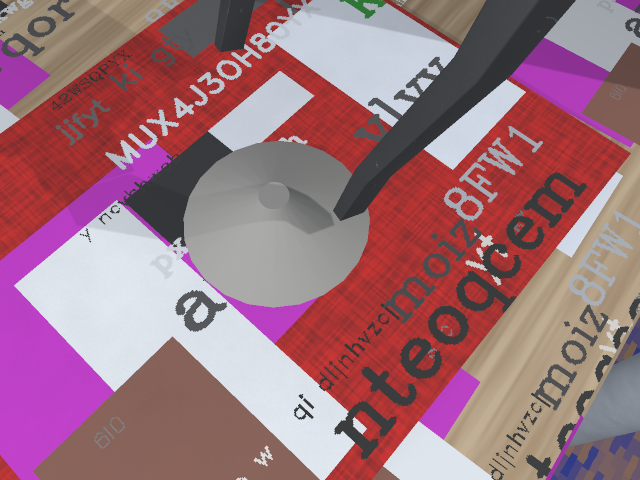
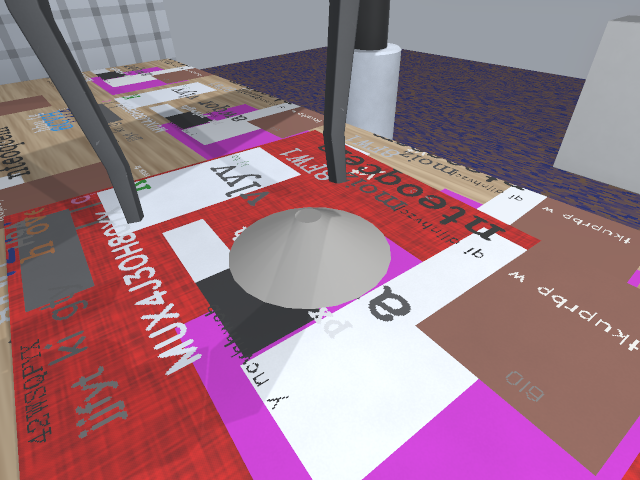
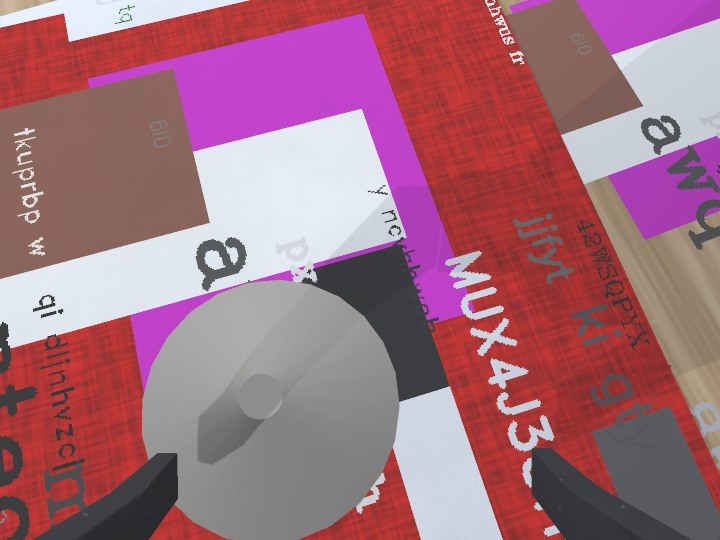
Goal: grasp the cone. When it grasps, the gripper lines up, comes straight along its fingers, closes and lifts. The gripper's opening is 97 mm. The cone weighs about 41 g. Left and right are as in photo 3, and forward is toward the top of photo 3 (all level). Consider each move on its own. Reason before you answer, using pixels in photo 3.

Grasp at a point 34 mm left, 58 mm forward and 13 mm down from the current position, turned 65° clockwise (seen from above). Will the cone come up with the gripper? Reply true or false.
Open fingertips: (197, 164) and (312, 421)
Their height above the table: 12 mm
Way in: a finger hits the cone at (285, 434).
Answer: false

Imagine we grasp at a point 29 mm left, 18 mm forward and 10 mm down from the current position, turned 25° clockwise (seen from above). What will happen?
Open fingertips: (118, 341) and (406, 478)
Their height above the table: 15 mm
Way in: clear.
The fingers overlap it by 7 mm from their tips.
They meet a corner or a slope.
That's too steep for friction to hold.
Answer: It slips out of the fingers as they lift.
